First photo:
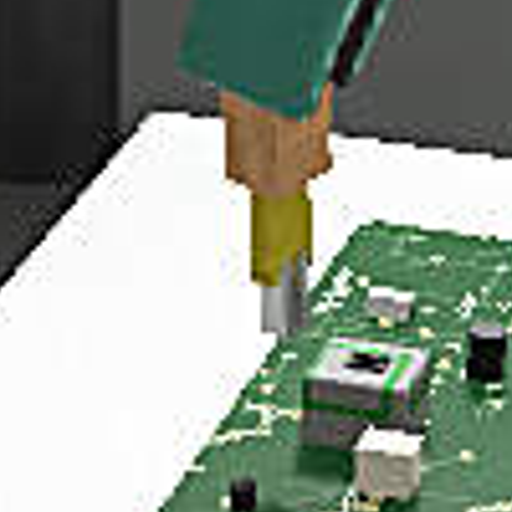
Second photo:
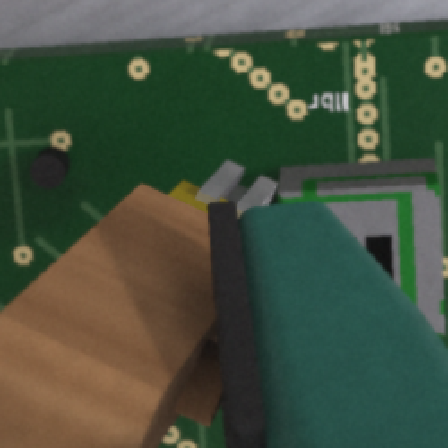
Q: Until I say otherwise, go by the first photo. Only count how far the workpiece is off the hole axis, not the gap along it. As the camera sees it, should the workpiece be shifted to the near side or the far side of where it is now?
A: the far side
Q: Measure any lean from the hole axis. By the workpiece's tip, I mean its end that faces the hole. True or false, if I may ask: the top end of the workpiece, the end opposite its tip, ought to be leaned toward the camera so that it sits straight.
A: False
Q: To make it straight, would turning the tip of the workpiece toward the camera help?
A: Yes
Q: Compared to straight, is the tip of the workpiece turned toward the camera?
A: No
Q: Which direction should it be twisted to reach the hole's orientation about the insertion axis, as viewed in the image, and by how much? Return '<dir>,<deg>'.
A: counterclockwise,26.3
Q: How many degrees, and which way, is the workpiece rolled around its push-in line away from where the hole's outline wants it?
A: 26.3° clockwise.
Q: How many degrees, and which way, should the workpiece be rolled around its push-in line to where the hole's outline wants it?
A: 26.3° counterclockwise.
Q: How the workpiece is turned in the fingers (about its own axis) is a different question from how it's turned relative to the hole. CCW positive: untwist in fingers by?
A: +26.9°
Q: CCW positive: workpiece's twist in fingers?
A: -26.9°
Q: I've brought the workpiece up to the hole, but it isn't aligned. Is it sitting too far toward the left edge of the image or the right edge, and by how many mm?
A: The left edge, 10.5 mm
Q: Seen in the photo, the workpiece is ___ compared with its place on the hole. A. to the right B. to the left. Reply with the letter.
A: B
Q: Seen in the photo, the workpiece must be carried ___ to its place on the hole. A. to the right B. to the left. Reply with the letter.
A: A
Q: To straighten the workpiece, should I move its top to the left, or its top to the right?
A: Top to the right
